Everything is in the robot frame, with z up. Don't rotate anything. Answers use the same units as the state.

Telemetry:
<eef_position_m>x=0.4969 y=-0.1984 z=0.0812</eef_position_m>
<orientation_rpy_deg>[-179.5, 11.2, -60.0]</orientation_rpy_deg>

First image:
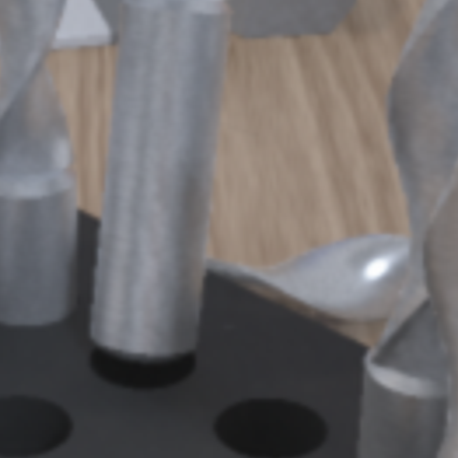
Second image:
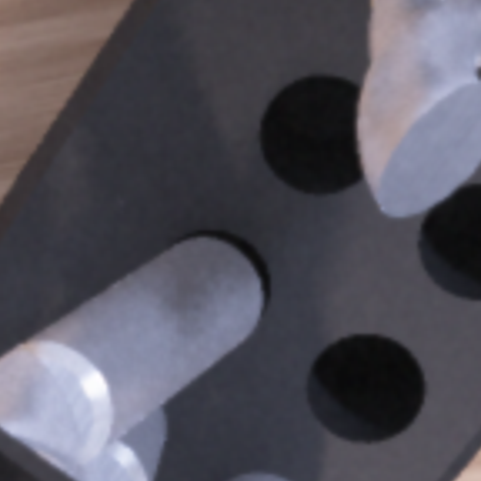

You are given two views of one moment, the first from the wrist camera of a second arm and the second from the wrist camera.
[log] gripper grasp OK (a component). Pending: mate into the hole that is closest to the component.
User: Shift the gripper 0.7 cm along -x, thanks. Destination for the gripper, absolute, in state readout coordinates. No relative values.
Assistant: x=0.4899 y=-0.1984 z=0.0812

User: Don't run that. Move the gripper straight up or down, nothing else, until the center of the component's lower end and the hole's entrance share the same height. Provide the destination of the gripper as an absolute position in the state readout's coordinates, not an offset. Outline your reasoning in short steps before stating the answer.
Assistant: Now at x=0.4969 y=-0.1984 z=0.0812
Move by x=0.0000 y=0.0000 z=-0.0014
x: 0.4969 + 0.0000 = 0.4969
y: -0.1984 + 0.0000 = -0.1984
z: 0.0812 - 0.0014 = 0.0798
Answer: x=0.4969 y=-0.1984 z=0.0798
